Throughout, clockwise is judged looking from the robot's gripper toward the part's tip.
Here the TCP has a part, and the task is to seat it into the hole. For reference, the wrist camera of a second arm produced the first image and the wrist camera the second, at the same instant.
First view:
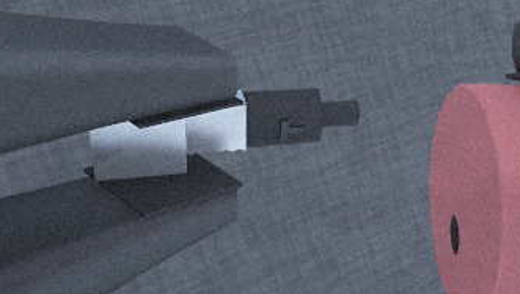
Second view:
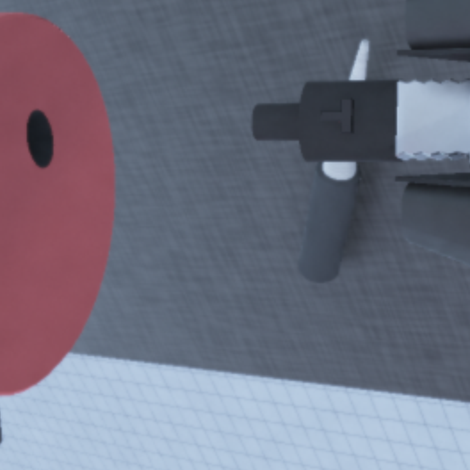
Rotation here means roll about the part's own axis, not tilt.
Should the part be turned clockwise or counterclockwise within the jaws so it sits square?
counterclockwise
